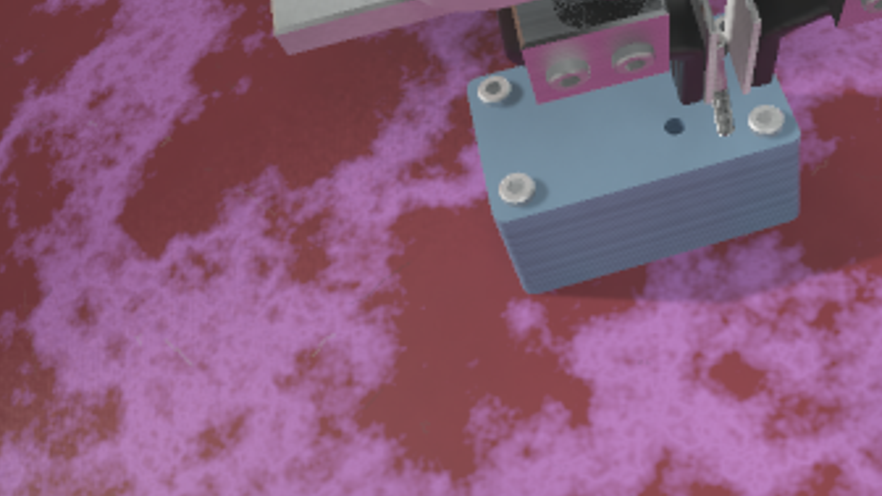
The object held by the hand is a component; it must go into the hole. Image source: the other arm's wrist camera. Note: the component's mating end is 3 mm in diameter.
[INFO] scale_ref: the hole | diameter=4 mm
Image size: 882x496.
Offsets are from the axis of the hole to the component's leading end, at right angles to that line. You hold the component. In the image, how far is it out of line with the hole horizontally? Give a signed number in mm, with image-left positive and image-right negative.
-8.9 mm
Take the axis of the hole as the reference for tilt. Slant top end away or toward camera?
toward
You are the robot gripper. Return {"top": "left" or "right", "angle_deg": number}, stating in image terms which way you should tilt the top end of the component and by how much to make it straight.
{"top": "right", "angle_deg": 4}
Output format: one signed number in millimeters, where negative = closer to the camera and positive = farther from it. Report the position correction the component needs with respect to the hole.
15.1
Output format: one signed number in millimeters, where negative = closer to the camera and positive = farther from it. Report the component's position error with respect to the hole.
-15.1
